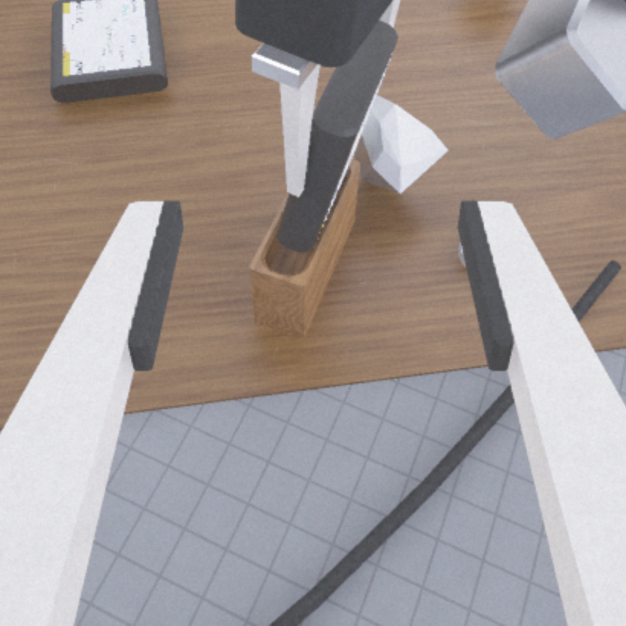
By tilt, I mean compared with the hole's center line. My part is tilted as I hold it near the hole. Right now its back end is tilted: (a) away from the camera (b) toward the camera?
b

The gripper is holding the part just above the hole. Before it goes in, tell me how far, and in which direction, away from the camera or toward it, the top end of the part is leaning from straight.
2 degrees, toward the camera

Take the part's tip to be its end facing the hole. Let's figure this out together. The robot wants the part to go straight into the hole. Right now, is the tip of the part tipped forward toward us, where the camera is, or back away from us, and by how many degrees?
Back away from us, 2 degrees.

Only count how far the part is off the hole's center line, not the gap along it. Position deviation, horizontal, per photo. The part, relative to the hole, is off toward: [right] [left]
Right

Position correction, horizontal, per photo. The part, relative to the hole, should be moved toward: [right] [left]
Left

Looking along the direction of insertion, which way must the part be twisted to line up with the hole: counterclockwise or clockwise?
clockwise

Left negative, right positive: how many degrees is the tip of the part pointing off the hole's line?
-11°

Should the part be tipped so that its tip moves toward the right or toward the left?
Its tip should move toward the right.

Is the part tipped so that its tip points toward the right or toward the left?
Its tip points toward the left.

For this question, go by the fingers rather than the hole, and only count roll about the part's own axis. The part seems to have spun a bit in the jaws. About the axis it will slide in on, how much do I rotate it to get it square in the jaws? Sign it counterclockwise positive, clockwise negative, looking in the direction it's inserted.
-7°

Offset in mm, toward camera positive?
-6.3 mm
